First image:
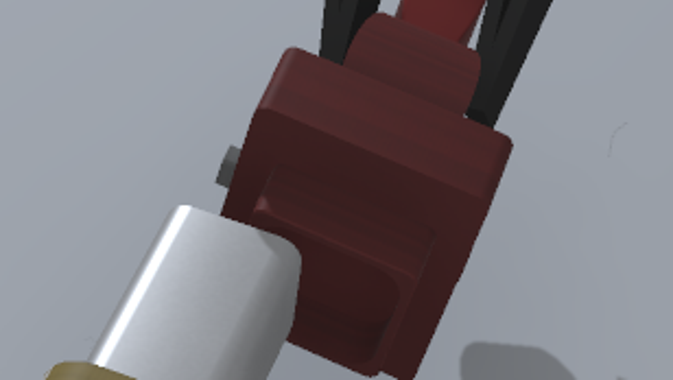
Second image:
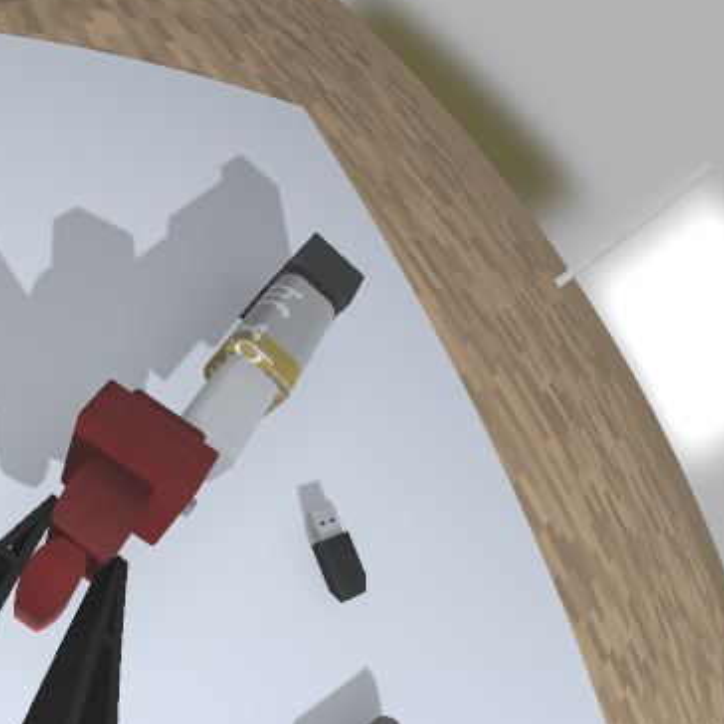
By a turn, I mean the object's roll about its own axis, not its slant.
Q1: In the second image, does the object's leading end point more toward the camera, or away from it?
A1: away
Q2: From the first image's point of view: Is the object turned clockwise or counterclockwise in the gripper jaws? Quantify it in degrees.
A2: 18 degrees clockwise
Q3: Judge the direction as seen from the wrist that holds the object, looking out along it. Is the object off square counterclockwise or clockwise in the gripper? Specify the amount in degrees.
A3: 18 degrees counterclockwise
